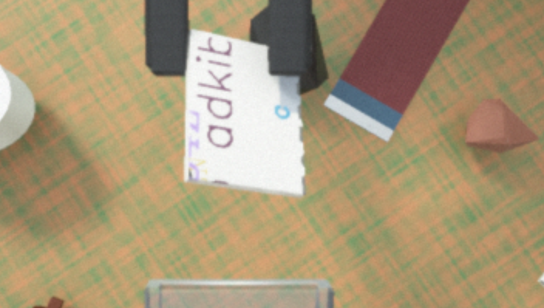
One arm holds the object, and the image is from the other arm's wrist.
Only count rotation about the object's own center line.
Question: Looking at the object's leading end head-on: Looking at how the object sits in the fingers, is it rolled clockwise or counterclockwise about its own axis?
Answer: clockwise
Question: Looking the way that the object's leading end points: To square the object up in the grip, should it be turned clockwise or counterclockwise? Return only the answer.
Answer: clockwise
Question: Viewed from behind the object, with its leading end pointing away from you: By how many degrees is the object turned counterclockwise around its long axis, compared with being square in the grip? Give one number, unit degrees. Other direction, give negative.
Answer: 22
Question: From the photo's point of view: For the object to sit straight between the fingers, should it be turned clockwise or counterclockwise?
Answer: counterclockwise
